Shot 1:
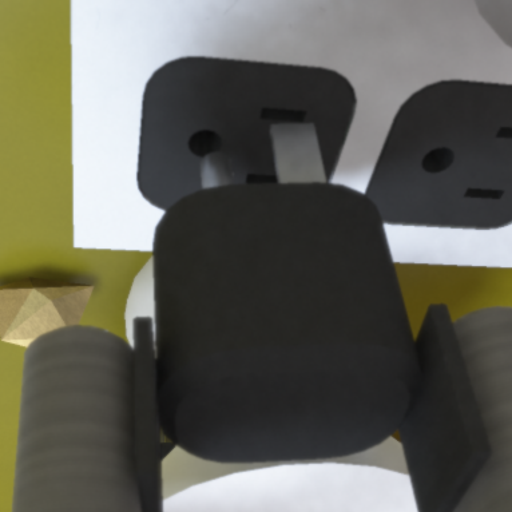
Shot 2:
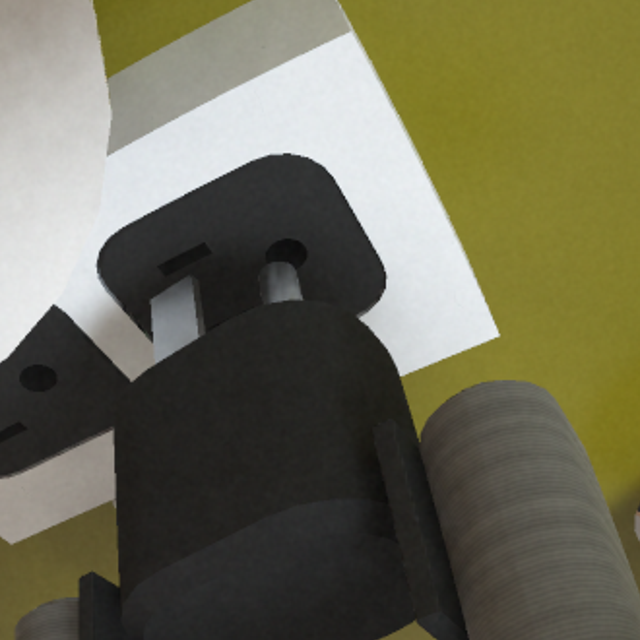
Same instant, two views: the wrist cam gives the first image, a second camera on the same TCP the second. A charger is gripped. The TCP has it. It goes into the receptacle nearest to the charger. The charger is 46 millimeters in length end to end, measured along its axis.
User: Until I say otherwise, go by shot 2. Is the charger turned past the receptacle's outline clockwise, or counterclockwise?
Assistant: counterclockwise
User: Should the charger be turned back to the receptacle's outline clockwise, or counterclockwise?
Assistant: clockwise
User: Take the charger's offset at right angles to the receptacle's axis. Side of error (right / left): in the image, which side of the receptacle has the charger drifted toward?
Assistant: Left
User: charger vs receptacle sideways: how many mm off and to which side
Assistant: 1.3 mm, left
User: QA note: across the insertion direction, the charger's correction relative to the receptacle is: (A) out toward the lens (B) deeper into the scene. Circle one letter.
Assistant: A
